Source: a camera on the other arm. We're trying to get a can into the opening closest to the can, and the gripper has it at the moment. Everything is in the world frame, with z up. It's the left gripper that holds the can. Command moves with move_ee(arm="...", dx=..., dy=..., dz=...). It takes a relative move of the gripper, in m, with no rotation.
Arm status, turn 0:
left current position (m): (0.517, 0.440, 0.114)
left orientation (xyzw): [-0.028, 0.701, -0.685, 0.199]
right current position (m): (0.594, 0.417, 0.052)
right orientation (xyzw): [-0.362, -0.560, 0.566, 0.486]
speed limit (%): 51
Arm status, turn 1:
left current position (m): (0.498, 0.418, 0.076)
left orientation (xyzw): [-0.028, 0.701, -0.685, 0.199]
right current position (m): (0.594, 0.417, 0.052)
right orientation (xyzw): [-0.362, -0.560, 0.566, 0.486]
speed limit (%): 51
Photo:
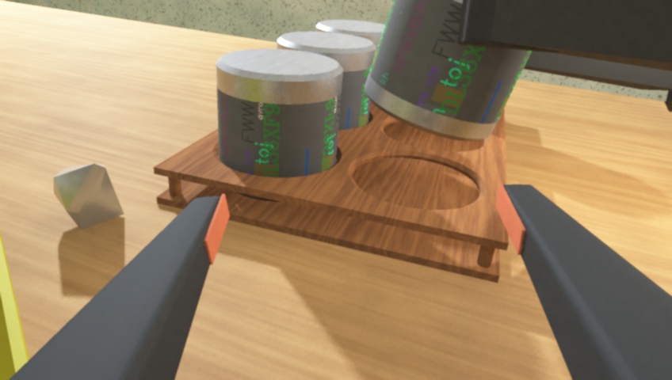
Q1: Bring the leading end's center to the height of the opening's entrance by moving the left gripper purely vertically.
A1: move_ee(arm="left", dx=0.000, dy=0.000, dz=-0.028)
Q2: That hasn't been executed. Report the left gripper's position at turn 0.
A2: (0.517, 0.440, 0.114)
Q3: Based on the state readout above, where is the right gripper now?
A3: (0.594, 0.417, 0.052)
